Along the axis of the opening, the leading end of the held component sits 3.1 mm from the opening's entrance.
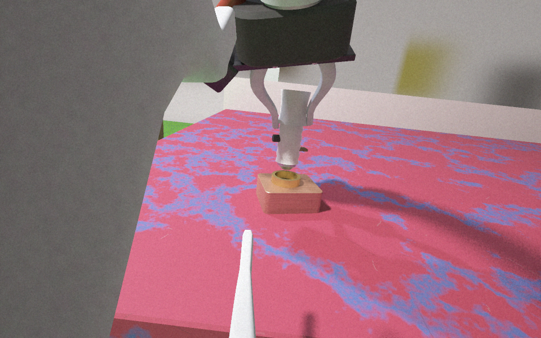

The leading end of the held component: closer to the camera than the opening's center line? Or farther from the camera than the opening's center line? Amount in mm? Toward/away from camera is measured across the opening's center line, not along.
Hard to tell from this view: somewhere between 6.0 mm farther and 21.0 mm farther. A closer look or another angle would help.
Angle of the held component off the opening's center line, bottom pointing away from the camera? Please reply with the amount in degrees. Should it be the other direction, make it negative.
-3
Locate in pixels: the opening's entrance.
[286, 175]
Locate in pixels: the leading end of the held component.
[286, 168]
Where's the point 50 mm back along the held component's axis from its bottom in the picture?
[291, 127]
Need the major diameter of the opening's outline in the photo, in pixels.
23 px
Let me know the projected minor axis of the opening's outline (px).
8 px
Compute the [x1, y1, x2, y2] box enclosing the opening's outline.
[275, 171, 297, 179]
